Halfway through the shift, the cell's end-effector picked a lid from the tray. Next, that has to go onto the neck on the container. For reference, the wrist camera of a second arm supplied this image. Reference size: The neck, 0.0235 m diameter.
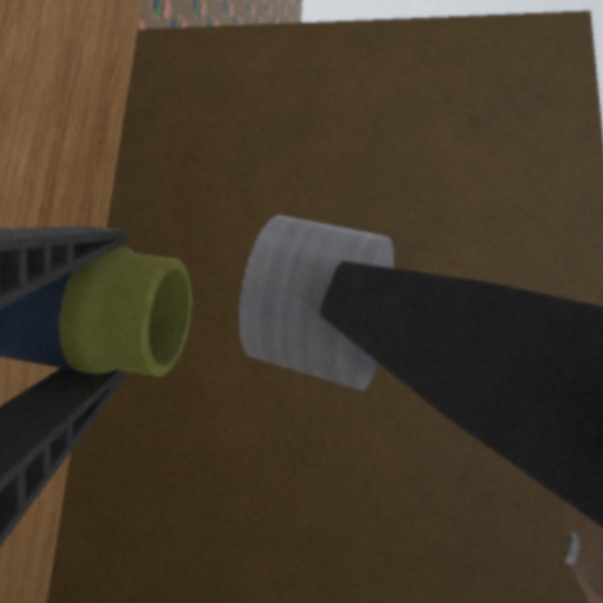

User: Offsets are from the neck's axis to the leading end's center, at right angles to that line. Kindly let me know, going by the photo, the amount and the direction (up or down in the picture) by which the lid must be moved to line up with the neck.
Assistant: Down, 8.7 mm
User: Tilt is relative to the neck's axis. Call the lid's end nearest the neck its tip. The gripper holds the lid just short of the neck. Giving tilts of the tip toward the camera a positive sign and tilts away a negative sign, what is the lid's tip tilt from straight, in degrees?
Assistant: -3°
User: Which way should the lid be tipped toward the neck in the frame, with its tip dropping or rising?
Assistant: dropping
